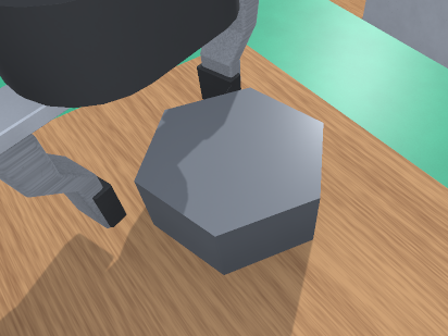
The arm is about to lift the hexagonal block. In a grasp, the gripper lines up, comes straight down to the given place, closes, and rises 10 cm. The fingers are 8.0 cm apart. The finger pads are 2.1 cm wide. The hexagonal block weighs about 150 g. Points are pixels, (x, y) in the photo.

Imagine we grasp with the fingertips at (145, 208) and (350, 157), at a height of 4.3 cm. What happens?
The fingers miss it, and close on air.
